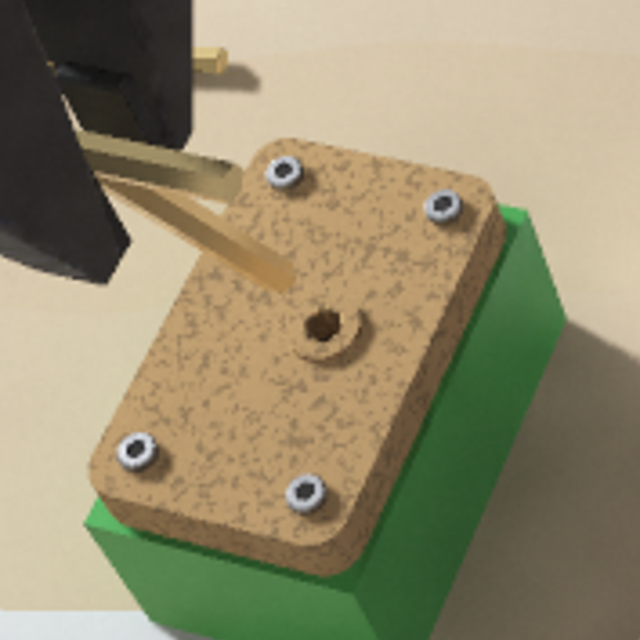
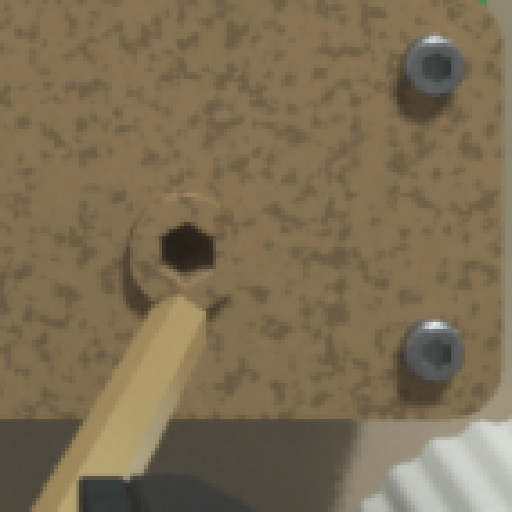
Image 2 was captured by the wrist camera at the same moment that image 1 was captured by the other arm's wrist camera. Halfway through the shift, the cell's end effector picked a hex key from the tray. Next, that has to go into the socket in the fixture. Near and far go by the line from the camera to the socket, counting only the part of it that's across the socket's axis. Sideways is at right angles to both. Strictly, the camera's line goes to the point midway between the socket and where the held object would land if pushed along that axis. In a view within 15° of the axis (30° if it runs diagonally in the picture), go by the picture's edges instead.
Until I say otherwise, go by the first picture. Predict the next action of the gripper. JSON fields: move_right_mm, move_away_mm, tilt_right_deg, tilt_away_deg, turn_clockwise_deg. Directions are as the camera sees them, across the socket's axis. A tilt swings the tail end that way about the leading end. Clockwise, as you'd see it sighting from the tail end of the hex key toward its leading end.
{"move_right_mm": 1.8, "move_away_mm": 1.8, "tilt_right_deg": 14, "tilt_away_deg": 13, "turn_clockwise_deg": 0}
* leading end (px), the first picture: [280, 277]
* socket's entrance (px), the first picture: [323, 325]
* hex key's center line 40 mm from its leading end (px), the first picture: [117, 175]
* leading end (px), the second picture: [179, 324]
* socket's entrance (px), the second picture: [186, 254]
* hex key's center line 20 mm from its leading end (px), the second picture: [115, 443]
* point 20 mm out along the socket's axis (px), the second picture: [233, 355]
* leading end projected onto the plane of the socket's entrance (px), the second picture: [151, 255]
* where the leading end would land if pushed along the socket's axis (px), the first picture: [314, 344]
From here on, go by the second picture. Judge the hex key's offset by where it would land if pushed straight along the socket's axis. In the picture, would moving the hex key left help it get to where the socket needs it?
No
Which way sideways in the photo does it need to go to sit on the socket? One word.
right
